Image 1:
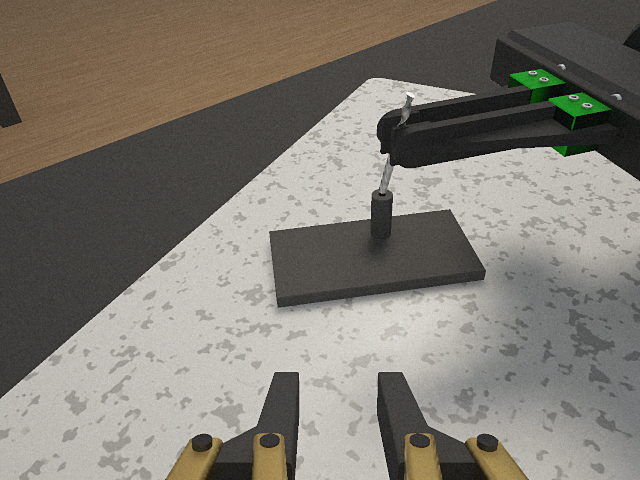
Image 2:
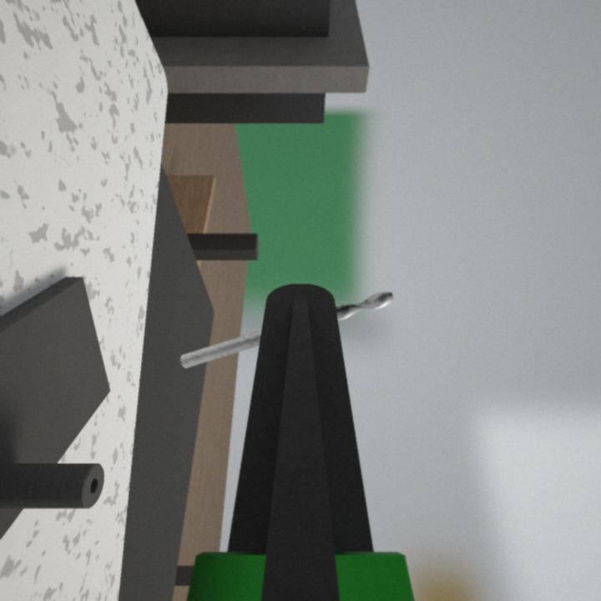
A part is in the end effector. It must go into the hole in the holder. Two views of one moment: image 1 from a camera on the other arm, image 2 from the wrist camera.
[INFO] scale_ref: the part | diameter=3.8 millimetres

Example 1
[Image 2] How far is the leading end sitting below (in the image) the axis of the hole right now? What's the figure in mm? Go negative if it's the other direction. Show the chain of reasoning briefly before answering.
Leading end at [183, 361], hole at [94, 485]
Gap along the axis ≈ 27.5 mm
Pushed straight in, it lands at [83, 361]
Its miss has a component of 125.0 px up in the image
Scale that way ≈ 3.77 px/mm
Offset = 125.0 / 3.77 = 33.2 mm
=> -33.2
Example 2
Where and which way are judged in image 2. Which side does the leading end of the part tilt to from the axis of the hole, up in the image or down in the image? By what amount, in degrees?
down, 13 degrees
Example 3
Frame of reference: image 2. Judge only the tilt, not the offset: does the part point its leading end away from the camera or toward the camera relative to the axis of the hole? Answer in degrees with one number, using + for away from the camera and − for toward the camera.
17
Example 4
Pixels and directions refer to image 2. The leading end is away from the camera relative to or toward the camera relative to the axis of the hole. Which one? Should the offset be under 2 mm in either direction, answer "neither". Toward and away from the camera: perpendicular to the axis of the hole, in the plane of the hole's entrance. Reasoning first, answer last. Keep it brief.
Image 2: leading end at [183, 361], hole at [94, 485]
Image 1: leading end at [382, 190], hole at [382, 194]
Let g be the gap along the axis, d the offset away from image 2's camera, and s the offset downward in image 2
s ≈ -33.1 mm
In image 2 it looks 15.6 mm out along the axis: 0.9 g + 0.43 d + 0.06 s = 15.6
In image 1 it looks 0.0 mm across the axis (right is positive): -0.89 d + 0.45 s = 0.0
Solving: g = 27.5 mm, d = -16.7 mm
=> toward
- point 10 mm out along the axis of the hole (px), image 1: [382, 178]
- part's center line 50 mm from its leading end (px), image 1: [405, 112]
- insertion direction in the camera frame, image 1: [0.04, 0.77, 0.64]
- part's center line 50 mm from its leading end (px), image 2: [358, 307]
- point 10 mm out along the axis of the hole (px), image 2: [129, 485]
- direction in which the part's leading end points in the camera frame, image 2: [-0.93, 0.30, 0.19]
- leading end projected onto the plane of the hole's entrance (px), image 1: [380, 237]
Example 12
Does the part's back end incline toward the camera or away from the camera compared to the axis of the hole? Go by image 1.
toward
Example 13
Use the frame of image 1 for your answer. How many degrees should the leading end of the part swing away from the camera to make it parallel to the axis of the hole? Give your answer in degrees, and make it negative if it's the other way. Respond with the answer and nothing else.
-19
